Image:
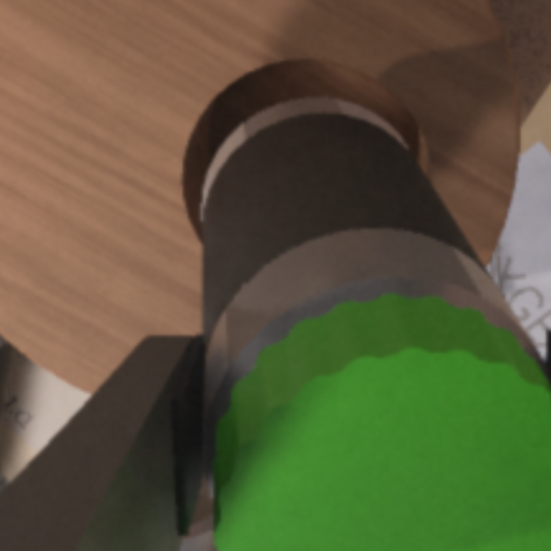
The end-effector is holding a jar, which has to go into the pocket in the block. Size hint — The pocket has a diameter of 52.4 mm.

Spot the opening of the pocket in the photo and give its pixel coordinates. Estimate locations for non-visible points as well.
[306, 182]
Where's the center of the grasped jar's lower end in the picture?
[312, 199]
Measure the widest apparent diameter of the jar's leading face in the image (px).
197
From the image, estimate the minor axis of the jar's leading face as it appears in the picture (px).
182
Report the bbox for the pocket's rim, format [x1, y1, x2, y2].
[183, 59, 431, 300]
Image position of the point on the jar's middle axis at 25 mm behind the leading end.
[328, 252]
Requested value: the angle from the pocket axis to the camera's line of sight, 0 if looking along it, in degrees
15
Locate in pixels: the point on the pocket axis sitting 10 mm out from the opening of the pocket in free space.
[304, 195]
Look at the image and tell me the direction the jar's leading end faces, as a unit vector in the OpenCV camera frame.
[-0.15, -0.27, 0.95]
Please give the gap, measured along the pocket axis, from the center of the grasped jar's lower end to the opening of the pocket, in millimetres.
13
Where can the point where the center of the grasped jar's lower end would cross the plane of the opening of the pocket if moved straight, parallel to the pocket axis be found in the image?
[314, 182]
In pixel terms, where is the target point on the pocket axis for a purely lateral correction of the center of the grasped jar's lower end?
[303, 199]
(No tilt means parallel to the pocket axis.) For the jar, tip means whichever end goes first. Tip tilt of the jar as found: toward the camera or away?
As found, the tip is tilted 4° toward the camera.
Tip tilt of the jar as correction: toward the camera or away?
As correction, the tip should be tilted 4° away from the camera.
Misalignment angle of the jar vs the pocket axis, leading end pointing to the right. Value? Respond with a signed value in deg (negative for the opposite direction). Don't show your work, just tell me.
-9
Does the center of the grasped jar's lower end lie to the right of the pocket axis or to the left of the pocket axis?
right
